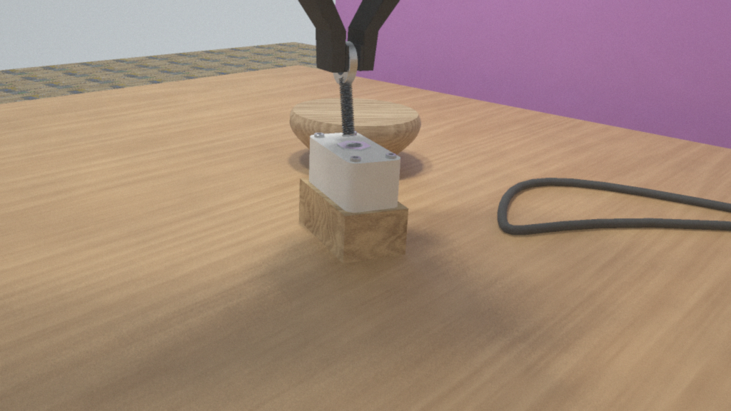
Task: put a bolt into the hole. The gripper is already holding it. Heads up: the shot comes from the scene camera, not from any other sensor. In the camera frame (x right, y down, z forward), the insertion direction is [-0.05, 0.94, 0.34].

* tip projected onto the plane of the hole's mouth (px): (348, 142)

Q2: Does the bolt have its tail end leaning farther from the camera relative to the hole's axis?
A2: yes

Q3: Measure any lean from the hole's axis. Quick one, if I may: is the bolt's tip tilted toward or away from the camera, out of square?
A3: Toward

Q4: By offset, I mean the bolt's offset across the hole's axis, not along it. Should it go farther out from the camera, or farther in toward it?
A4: Farther in toward the camera, 5 mm.

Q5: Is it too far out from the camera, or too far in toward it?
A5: Too far out from the camera, 5 mm.
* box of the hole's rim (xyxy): [346, 142, 361, 147]

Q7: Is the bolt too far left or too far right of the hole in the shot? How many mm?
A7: Left, 3 mm

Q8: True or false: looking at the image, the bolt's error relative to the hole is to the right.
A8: False
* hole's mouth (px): (354, 144)
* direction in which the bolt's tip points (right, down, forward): [0.06, 1.00, 0.02]
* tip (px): (348, 136)
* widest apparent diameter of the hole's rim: 16 px
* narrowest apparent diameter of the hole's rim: 4 px
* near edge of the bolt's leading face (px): (348, 135)
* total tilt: 20 degrees
